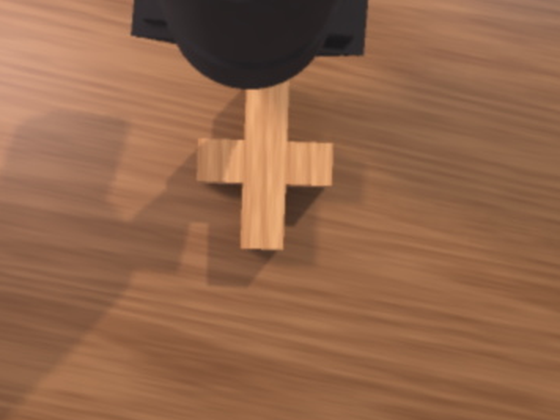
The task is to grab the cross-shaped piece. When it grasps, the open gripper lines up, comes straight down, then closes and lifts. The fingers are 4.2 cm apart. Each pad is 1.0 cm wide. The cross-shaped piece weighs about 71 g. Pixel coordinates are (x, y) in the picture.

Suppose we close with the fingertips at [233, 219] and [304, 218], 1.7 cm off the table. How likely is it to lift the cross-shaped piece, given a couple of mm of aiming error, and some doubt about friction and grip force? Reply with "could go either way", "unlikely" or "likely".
likely
